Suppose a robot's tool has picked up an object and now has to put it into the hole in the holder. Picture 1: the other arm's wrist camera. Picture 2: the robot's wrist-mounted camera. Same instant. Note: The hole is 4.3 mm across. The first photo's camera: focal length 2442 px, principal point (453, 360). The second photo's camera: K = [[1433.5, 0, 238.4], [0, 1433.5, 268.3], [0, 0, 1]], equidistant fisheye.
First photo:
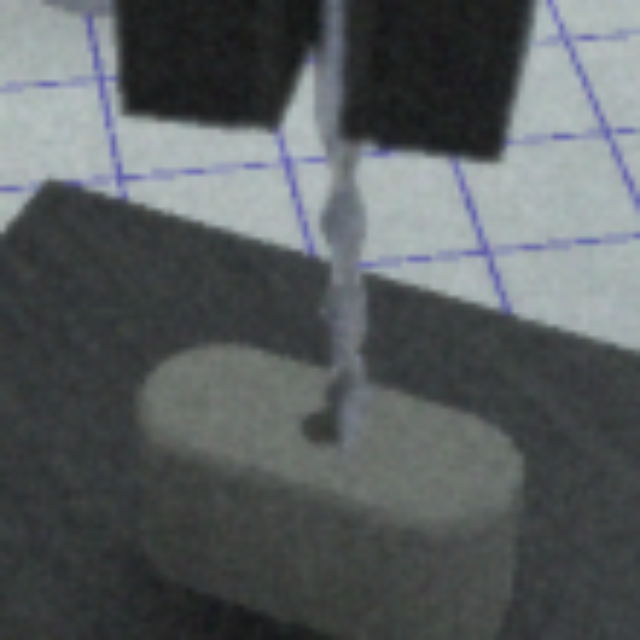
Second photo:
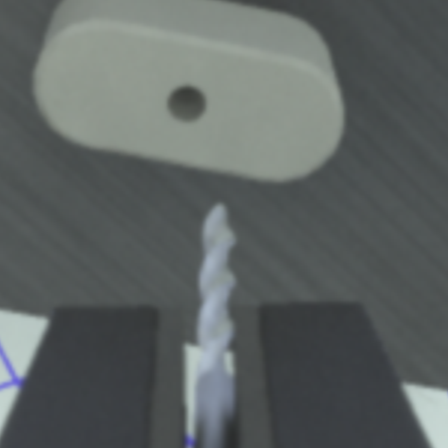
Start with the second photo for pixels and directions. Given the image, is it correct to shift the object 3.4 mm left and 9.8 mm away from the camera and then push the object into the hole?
Not yet. That move goes the wrong way. Swing the object's tail end 2 deg towards the camera, pivoting on its leading end. Move the object 3.4 mm left and 9.8 mm towards the camera. Then slide it straight in.
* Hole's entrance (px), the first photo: (325, 427)
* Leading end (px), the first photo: (346, 437)
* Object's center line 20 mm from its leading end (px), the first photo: (343, 250)
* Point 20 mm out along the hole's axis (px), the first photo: (330, 248)
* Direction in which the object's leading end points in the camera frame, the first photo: [-0.02, 0.72, 0.70]
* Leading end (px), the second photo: (219, 219)
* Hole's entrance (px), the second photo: (187, 104)
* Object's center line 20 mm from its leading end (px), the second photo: (217, 316)
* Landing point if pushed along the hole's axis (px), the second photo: (218, 185)
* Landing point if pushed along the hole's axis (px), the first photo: (343, 514)
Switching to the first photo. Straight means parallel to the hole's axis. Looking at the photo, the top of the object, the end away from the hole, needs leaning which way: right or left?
right
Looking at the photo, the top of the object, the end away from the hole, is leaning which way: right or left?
left
